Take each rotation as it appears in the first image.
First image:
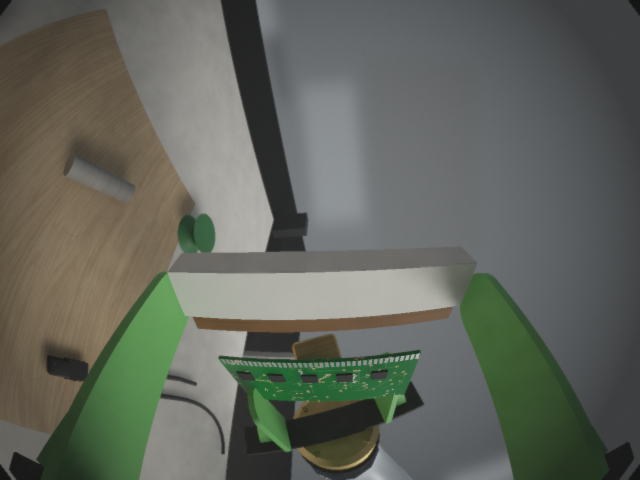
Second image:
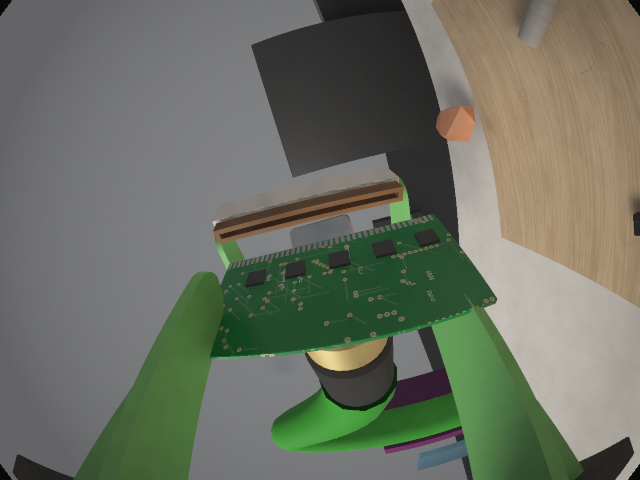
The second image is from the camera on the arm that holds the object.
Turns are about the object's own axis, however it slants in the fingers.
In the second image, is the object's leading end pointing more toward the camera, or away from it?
Away

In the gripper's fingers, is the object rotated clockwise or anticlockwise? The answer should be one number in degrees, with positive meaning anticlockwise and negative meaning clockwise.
-16
